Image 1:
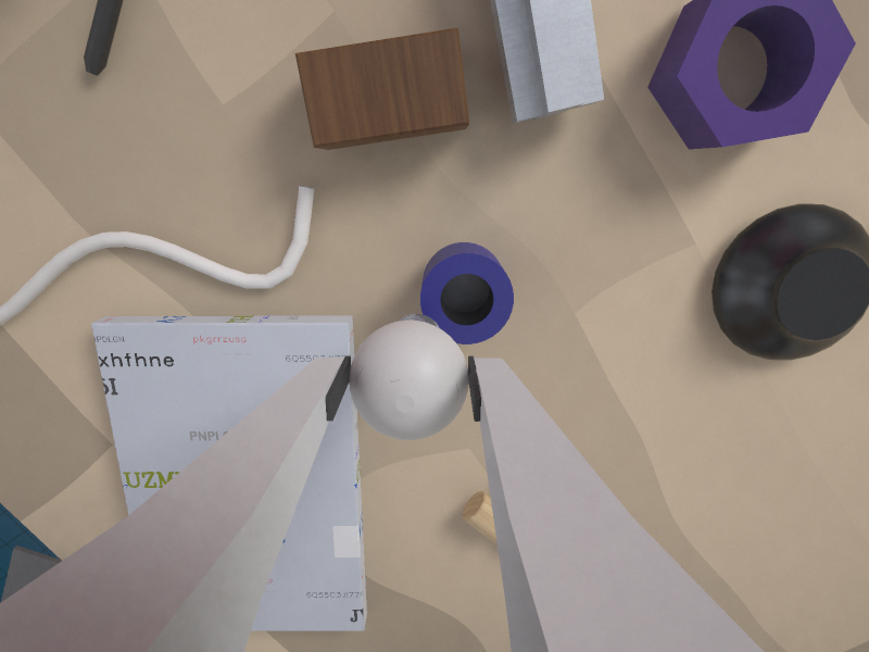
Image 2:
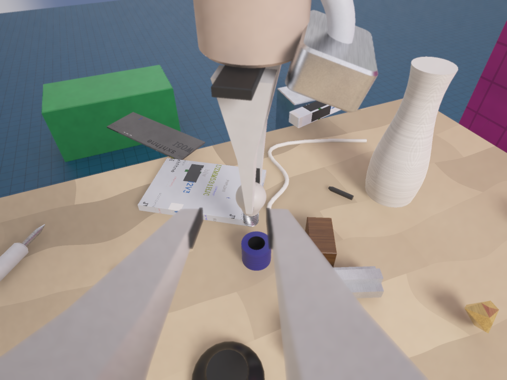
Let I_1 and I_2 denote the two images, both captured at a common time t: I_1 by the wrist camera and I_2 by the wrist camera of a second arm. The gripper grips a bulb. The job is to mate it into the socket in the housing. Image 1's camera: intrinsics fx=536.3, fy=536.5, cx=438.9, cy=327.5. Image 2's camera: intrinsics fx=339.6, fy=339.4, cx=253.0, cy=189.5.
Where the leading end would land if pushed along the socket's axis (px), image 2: [251, 229]
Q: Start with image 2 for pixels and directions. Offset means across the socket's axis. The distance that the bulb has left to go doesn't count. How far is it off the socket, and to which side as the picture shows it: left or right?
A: 4.6 mm to the left
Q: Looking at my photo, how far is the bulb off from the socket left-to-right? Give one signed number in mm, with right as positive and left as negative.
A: -4.6 mm
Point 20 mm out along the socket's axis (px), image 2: [256, 227]
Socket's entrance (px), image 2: [256, 243]
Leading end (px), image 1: [416, 338]
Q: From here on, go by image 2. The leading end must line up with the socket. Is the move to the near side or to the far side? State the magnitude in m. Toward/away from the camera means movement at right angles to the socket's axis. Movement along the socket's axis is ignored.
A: 0.0150 m to the near side
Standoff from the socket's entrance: 0.0114 m
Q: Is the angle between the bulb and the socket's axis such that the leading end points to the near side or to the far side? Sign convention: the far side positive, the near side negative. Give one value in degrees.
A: -1
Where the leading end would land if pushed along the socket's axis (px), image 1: [418, 325]
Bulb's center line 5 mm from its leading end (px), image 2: [250, 217]
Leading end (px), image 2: [250, 221]
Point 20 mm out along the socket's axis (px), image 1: [471, 319]
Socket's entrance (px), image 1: [467, 300]
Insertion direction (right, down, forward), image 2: [0.01, 0.73, 0.68]
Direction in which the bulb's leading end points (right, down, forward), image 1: [0.01, -0.28, 0.96]
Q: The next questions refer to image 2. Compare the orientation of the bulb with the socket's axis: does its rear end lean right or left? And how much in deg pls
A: 1° right
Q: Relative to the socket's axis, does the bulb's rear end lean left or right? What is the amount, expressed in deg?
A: 1° right
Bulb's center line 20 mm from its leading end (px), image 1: [412, 363]
